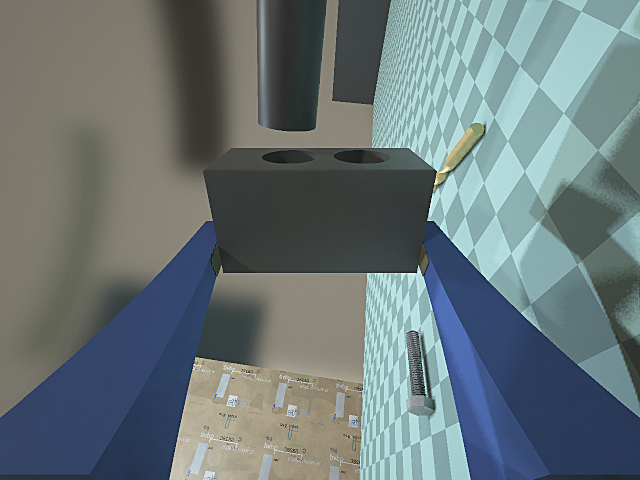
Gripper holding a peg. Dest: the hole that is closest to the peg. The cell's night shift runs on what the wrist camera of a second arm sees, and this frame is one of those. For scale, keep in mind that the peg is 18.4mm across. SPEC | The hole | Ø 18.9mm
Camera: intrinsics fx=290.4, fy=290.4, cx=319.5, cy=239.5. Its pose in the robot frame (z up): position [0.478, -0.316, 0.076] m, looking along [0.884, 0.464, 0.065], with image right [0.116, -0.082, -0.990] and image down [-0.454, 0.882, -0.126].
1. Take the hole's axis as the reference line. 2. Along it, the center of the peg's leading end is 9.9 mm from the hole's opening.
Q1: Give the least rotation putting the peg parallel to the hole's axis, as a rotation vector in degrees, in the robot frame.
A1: [-6, 0, 3]
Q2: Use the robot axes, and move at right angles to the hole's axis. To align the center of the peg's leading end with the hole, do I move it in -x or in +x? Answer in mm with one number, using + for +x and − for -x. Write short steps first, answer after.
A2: Move right ≈ 0.5 mm, along [0.22, -0.08, -0.97]
Move away from the camera ≈ -0.9 mm, along [0.98, -0.02, 0.22]
x: 0.5 × 0.22 + -0.9 × 0.98 = -0.8 mm
=> -0.8
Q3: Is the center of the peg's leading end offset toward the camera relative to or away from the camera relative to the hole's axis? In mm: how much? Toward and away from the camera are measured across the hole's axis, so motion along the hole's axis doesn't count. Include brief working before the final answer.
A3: Tip at (287,124), hole at (290,156)
Gap along the axis ≈ 9.9 mm
Pushed straight in, it lands at (289,155)
Its miss has a component of 0.7 px away from the camera
Scale that way ≈ 0.71 px/mm
Offset = 0.7 / 0.71 = 1.0 mm
=> away, 1.0 mm
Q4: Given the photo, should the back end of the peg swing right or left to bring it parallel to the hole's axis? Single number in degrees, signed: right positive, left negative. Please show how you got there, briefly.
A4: Tip at (287,124)
20 mm back along its center line: (290,50)
If it were straight, that would be at (283,50)
The difference has a component of 6.5 px right
At about 3.52 px/mm, that's 6.5 / 3.52 = 1.8 mm
Its back end leans asin(1.8 / 20) = 5° that way, so its tip points left
=> -5
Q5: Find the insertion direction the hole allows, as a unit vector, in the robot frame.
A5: [0.04, 1.00, -0.08]
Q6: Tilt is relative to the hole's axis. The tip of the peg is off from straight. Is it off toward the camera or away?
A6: away
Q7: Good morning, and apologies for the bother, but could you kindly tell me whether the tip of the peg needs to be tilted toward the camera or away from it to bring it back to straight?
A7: Toward
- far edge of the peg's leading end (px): (287,118)
